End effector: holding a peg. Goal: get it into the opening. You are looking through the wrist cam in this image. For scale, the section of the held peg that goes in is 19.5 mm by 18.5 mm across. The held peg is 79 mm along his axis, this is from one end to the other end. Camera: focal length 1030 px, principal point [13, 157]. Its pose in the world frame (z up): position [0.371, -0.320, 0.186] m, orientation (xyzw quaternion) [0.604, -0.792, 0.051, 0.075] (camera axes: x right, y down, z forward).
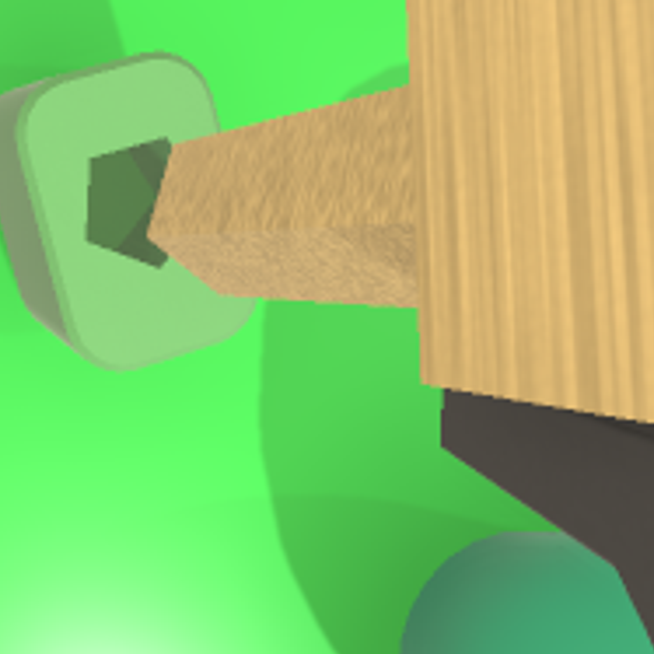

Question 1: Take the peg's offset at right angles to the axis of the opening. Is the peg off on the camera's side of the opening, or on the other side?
the other side

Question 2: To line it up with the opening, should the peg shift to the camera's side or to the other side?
the camera's side

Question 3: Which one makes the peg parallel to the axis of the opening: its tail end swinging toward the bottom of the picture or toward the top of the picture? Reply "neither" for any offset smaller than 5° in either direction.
down

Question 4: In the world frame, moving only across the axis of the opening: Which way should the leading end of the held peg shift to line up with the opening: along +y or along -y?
+y

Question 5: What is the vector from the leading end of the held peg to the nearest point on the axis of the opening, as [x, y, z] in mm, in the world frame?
[0.2, 1.2, 0.0]

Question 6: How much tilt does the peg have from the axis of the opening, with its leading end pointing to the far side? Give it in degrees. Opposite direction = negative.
-5

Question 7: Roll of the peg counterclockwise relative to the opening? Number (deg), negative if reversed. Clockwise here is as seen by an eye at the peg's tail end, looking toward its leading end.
-17

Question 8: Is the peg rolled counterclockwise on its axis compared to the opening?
no

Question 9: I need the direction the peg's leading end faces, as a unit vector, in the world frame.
[-0.07, 0.13, -0.99]

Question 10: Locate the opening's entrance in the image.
[142, 201]

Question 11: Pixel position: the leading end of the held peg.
[218, 212]

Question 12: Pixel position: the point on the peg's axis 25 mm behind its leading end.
[335, 200]

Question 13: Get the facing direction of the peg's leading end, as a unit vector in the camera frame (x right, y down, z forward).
[-0.28, 0.10, 0.95]

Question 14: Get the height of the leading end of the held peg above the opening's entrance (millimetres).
27.1

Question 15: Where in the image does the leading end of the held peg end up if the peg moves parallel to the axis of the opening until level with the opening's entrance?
[150, 201]
